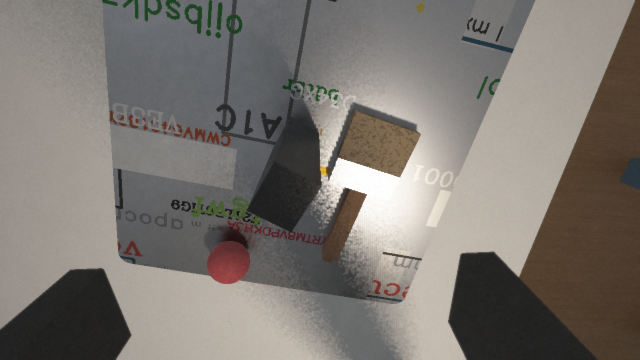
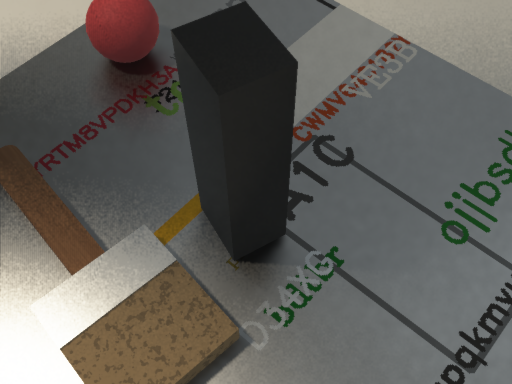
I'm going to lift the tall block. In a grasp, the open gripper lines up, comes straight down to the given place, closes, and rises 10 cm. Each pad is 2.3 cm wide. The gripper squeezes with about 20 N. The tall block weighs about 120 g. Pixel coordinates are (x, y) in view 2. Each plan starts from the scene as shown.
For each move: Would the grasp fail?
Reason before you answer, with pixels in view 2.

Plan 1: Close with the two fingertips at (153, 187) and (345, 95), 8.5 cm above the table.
Way in: clear.
The fingers overlap it by 3.5 cm from their tips.
Width at the pads: 2.9 cm
Once gripped, the pads press on it head-on.
Weight: about 120 g
Center of mass: (238, 151), 1.4 cm horizontally from the middle of where it's gripped
The pads can hold that.
Answer: No

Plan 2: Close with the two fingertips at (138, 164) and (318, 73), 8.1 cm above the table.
Way in: clear.
The fingers overlap it by 3.9 cm from their tips.
Width at the pads: 3.0 cm
Once gripped, the pads press on it head-on.
Weight: about 120 g
Center of mass: (238, 151), 0.2 cm horizontally from the middle of where it's gripped
The pads can hold that.
Answer: No

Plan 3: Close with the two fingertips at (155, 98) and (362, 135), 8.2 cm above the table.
Way in: clear.
The fingers overlap it by 3.8 cm from their tips.
Width at the pads: 4.8 cm
Once gripped, the pads press on it head-on.
Weight: about 120 g
Center of mass: (238, 151), 0.3 cm horizontally from the middle of where it's gripped
The pads can hold that.
Answer: No

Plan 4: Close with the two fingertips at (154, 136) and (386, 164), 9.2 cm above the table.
Way in: clear.
The fingers overlap it by 2.8 cm from their tips.
They meet a corner or a slope.
That's too steep for friction to hold.
Answer: Yes

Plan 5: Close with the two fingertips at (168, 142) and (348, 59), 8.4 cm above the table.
Way in: clear.
The fingers overlap it by 3.6 cm from their tips.
Width at the pads: 3.4 cm
Once gripped, the pads press on it head-on.
Weight: about 120 g
Center of mass: (238, 151), 0.2 cm horizontally from the middle of where it's gripped
The pads can hold that.
Answer: No
